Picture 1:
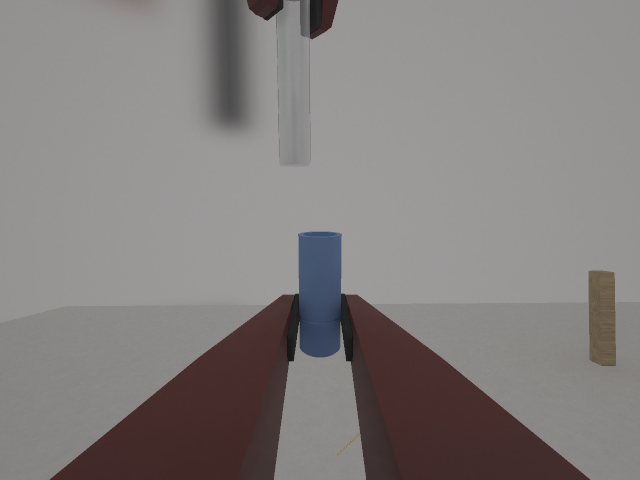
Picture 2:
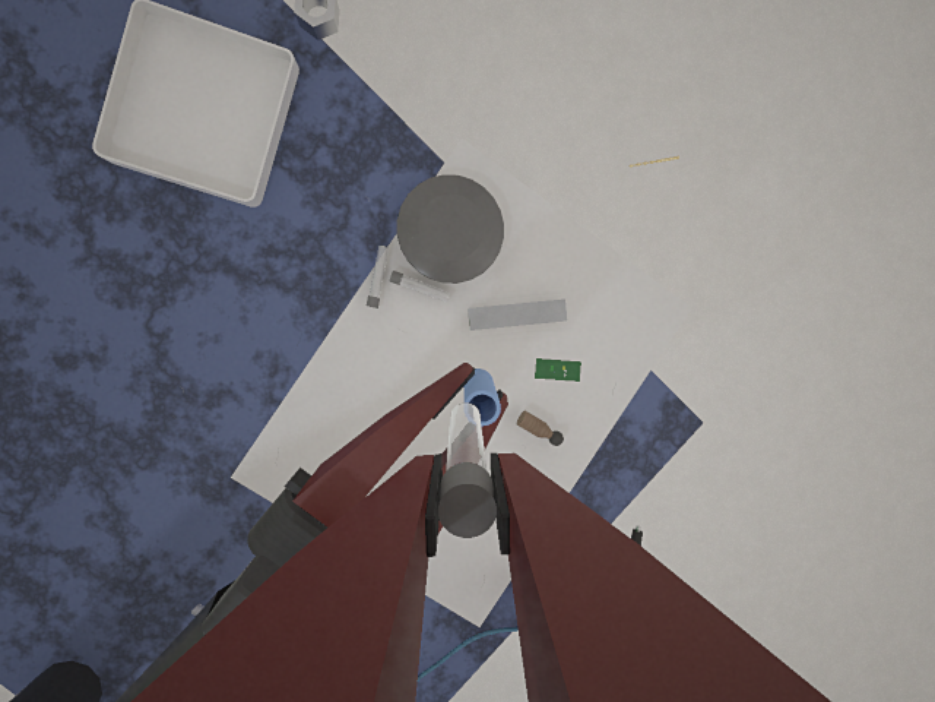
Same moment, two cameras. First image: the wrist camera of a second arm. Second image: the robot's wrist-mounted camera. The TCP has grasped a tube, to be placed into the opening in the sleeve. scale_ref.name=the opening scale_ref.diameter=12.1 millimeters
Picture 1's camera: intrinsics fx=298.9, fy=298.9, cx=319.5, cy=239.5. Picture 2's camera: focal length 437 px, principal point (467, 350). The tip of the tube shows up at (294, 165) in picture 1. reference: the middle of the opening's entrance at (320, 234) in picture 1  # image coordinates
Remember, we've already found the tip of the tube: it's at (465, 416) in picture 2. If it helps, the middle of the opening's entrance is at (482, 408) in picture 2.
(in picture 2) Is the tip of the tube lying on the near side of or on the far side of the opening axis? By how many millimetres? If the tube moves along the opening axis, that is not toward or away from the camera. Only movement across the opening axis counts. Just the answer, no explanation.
Near side, 5 mm
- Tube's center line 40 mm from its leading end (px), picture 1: (293, 36)
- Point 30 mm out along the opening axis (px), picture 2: (486, 434)
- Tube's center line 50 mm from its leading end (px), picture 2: (466, 480)
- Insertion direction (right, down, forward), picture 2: [-0.01, -0.17, 0.98]
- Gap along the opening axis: 24 mm
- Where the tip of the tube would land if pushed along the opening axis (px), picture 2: (464, 398)
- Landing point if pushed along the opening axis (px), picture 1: (295, 234)

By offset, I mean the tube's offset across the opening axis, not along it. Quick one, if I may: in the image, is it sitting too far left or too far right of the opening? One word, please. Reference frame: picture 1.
left

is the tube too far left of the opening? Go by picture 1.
yes
